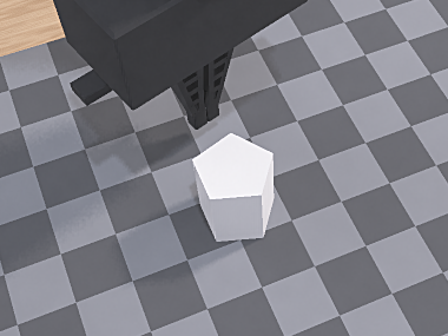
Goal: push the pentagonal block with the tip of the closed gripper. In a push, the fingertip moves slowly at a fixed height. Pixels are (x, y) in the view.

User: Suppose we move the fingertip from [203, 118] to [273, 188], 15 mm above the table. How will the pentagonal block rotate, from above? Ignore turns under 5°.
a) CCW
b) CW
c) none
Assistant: b
